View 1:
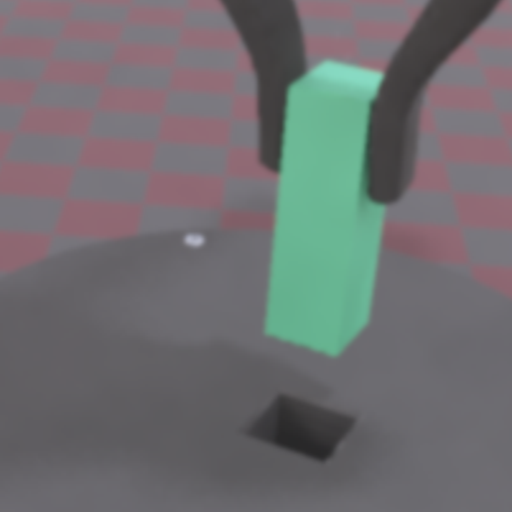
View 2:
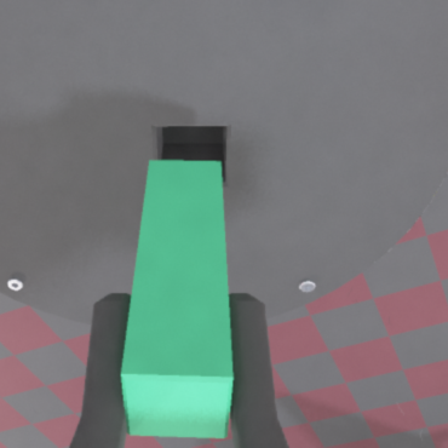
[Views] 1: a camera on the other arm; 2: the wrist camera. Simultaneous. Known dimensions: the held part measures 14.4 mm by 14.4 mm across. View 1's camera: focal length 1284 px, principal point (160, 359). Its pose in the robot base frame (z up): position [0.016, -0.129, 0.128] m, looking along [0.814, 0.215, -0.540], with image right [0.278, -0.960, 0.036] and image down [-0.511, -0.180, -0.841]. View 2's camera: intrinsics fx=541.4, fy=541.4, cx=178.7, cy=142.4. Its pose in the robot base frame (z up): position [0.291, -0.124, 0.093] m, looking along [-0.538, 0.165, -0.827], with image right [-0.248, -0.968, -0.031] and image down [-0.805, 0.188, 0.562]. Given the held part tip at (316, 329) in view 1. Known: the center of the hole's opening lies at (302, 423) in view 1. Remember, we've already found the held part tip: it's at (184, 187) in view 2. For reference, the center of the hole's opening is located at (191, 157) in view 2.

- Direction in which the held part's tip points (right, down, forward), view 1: [-0.04, 0.84, 0.53]
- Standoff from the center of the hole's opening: 17.7 mm
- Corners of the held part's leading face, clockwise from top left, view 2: (152, 160), (218, 161), (215, 212), (153, 210)
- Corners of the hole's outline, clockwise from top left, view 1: (280, 389), (359, 415), (325, 459), (243, 431)
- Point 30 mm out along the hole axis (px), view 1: (318, 285)
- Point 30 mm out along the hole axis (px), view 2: (189, 247)
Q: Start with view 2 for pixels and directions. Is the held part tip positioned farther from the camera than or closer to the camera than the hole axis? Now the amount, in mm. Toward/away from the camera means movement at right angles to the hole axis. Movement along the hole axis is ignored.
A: 5.0 mm closer
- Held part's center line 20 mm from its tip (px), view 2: (182, 257)
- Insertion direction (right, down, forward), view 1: [-0.04, 0.84, 0.54]
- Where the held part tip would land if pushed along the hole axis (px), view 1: (307, 408)
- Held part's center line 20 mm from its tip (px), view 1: (328, 233)
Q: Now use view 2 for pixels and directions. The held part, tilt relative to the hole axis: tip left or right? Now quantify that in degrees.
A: 0°
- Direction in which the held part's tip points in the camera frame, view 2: [0.03, -0.56, 0.83]
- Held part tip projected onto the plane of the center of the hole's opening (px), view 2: (186, 139)
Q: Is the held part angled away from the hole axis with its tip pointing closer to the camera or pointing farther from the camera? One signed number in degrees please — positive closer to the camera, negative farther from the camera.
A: 0
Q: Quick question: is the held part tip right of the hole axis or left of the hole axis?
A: Left
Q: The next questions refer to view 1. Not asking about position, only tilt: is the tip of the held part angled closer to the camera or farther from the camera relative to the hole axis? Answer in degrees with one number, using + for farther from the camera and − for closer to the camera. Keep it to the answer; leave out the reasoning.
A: 0
